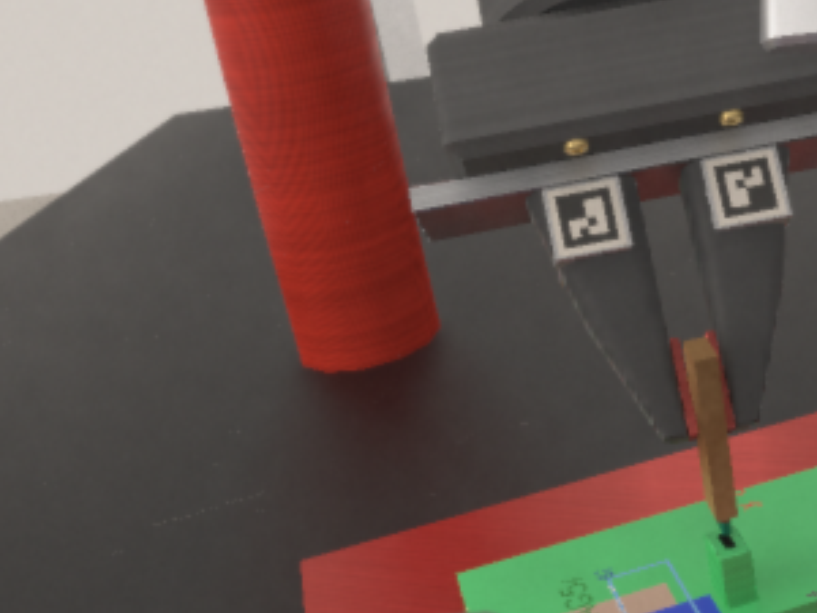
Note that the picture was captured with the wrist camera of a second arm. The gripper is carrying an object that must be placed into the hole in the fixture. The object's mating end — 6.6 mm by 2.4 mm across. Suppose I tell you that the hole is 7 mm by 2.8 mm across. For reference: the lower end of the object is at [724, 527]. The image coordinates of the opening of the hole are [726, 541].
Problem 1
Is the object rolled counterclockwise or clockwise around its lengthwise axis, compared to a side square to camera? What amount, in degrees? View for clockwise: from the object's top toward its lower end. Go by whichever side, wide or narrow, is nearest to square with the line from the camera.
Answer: Hard to tell from this view: somewhere between 12° clockwise and 28° counterclockwise. I'd look again from closer, or from another side.
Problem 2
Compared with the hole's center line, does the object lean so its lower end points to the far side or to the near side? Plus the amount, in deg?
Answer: Far side, 5°
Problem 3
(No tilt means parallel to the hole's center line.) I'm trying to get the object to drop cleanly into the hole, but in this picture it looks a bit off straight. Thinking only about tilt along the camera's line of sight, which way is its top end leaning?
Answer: Toward the camera
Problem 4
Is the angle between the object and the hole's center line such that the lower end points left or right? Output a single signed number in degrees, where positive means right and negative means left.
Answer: -1
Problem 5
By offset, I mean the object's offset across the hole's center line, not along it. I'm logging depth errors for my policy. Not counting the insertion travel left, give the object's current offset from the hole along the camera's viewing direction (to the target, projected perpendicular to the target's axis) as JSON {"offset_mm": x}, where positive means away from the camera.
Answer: {"offset_mm": 3}
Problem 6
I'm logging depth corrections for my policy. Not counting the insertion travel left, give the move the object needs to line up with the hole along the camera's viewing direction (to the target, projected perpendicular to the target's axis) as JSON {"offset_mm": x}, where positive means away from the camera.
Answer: {"offset_mm": -3}
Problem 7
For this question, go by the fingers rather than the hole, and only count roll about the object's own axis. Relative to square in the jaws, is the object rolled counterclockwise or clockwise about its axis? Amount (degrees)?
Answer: Unclear from this view: probably between 17° clockwise and 23° counterclockwise. I'd look again from closer, or from another side.
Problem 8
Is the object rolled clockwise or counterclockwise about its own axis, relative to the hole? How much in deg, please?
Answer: Hard to tell from this view: probably between 38° clockwise and 1° counterclockwise. I'd look again from closer, or from another side.
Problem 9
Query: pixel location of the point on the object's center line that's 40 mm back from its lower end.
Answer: [703, 378]
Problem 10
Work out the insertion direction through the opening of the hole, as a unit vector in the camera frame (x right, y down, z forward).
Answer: [0.15, 0.90, 0.40]
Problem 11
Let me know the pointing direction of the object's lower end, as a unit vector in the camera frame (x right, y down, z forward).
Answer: [0.13, 0.87, 0.47]
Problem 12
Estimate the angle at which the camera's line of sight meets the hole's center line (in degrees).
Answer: 57°
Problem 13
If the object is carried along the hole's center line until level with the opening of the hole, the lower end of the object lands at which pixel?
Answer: [725, 534]
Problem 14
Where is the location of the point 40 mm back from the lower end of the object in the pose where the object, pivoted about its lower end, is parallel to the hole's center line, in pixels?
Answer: [699, 371]
